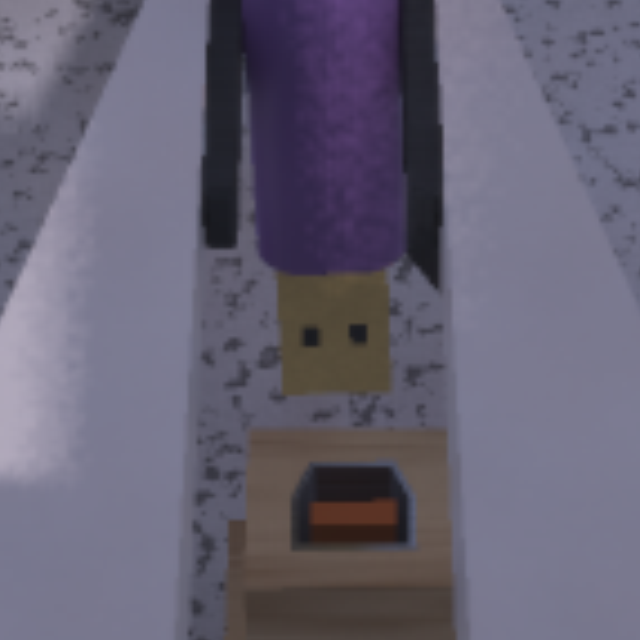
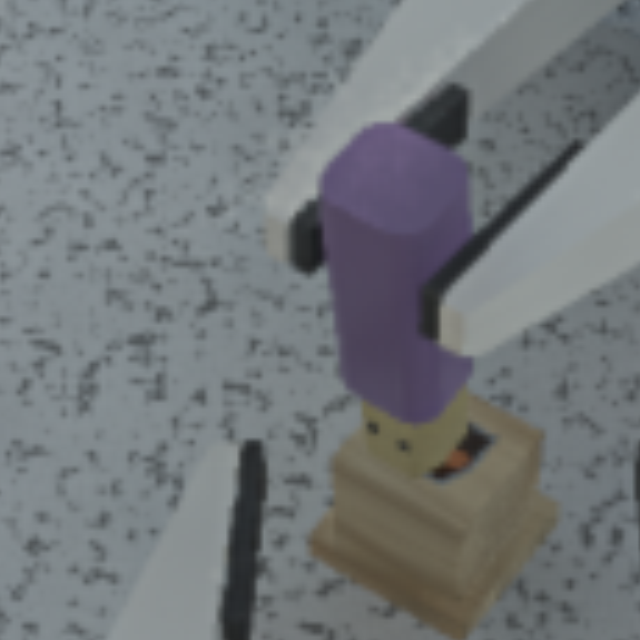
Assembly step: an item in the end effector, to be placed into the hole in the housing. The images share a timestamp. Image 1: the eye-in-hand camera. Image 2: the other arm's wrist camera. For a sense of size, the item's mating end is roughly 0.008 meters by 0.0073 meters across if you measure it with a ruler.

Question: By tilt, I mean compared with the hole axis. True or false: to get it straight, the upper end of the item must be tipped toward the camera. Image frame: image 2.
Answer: False
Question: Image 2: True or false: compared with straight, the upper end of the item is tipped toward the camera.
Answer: True
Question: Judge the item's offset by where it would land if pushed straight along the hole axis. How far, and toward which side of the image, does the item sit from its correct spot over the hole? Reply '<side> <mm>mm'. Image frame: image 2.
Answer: left 3mm
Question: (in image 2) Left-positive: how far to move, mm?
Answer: -3 mm
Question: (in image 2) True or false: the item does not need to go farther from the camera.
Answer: False
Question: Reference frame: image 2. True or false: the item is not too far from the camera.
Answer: True
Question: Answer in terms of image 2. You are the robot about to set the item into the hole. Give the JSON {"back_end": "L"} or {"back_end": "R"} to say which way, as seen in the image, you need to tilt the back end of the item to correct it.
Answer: {"back_end": "R"}
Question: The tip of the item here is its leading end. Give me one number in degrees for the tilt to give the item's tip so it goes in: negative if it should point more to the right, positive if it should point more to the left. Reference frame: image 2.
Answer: +3°
